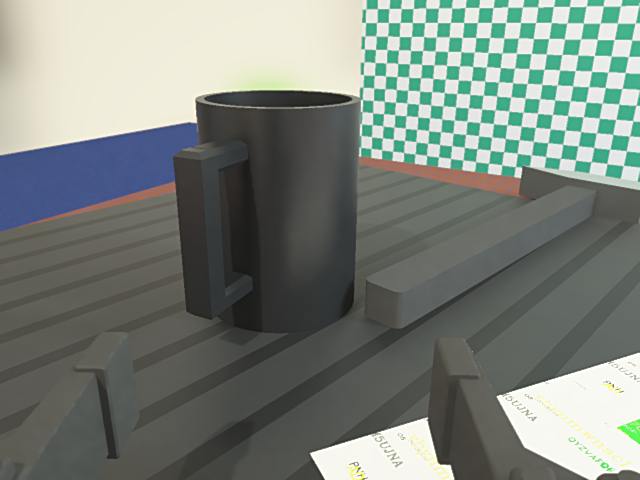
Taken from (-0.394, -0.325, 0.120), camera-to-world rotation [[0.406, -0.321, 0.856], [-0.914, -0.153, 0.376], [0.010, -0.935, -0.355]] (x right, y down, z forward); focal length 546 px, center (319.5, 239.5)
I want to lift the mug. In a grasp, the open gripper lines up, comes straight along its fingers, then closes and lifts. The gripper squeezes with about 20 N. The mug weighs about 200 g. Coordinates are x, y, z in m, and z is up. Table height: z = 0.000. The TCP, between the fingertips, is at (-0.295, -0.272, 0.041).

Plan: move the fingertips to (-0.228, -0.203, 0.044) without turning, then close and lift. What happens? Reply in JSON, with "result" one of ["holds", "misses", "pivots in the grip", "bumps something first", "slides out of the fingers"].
{"result": "holds"}

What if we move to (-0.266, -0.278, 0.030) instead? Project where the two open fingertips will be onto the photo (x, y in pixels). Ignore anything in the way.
(224, 361) and (472, 365)

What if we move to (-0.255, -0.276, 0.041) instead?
(235, 309) and (473, 313)

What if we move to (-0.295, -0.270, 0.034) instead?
(132, 397) and (421, 402)

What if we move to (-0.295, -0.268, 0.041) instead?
(121, 371) and (413, 377)

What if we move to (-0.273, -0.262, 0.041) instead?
(160, 325) and (412, 330)
